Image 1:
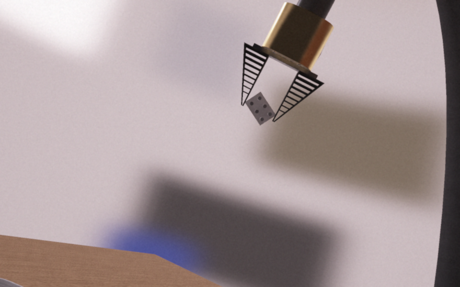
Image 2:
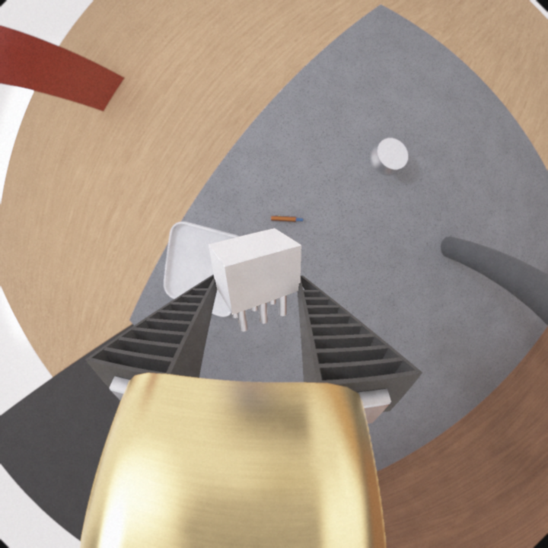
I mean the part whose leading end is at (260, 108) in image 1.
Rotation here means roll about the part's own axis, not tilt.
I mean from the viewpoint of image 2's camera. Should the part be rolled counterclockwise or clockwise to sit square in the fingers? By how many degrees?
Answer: Clockwise, 29°
